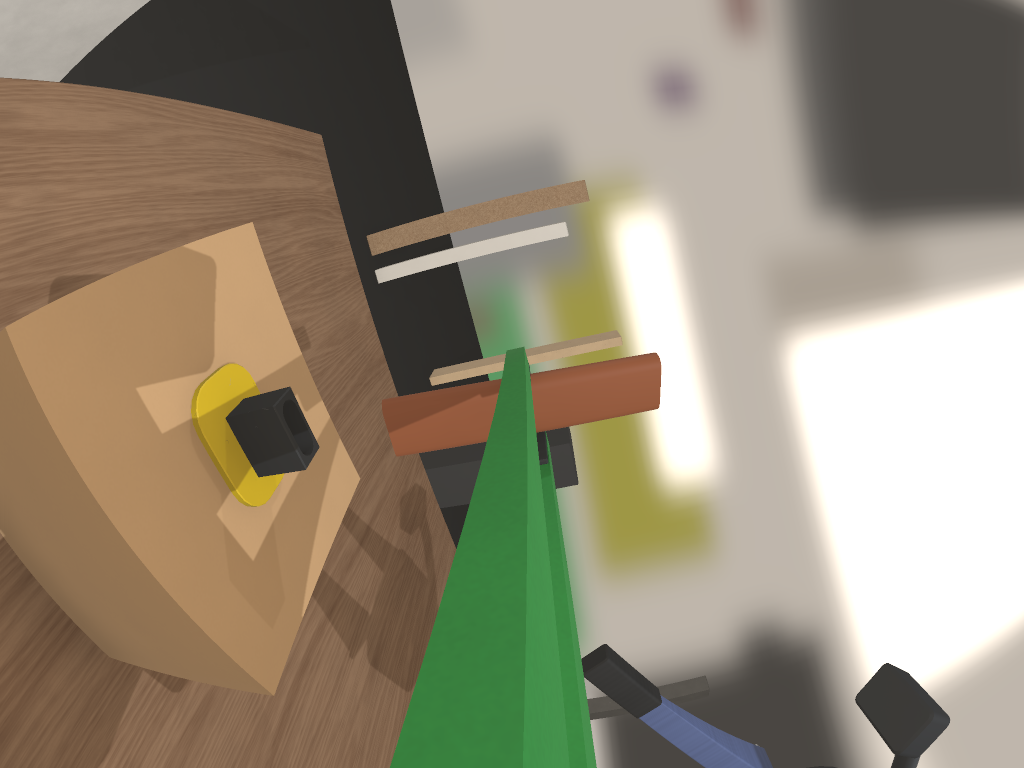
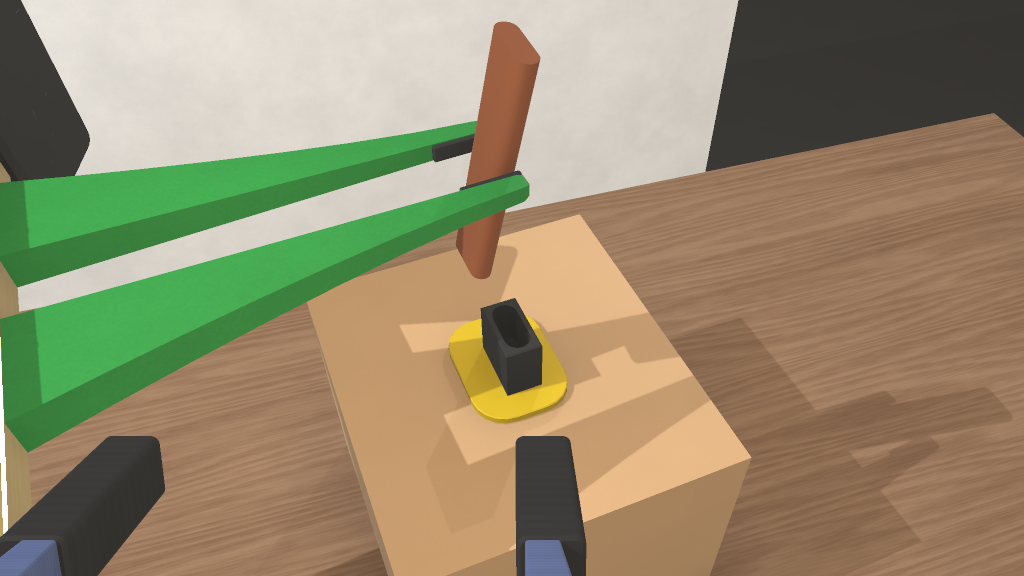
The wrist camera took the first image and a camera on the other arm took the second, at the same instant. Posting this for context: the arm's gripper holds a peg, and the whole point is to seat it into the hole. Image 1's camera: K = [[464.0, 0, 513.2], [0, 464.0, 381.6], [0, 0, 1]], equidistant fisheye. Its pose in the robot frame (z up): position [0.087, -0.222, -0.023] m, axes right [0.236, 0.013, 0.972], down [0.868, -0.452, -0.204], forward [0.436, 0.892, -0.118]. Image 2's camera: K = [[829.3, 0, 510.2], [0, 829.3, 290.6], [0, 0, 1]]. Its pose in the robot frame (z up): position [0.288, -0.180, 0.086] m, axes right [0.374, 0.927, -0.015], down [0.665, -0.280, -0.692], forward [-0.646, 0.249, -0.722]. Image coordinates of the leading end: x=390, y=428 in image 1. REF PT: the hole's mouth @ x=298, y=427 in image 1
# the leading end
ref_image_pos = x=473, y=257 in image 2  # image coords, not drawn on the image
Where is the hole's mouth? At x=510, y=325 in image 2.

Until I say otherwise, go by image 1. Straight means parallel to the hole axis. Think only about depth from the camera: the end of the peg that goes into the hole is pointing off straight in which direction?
Toward the camera
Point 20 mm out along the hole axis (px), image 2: x=509, y=278
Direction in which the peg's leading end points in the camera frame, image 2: [-0.17, 0.65, 0.74]
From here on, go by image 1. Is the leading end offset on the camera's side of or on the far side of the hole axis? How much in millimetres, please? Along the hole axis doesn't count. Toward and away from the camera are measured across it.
9 mm to the camera's side
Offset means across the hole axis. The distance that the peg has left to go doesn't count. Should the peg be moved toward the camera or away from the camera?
away from the camera
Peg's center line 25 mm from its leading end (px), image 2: x=487, y=188
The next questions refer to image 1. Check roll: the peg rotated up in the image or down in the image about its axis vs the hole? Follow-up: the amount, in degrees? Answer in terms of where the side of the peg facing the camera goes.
3° down
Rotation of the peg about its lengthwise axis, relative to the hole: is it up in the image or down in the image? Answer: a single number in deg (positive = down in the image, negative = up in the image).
3
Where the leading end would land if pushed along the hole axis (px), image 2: x=478, y=336
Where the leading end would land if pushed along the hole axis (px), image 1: x=283, y=449
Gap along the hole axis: 32 mm
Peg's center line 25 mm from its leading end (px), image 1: x=493, y=410
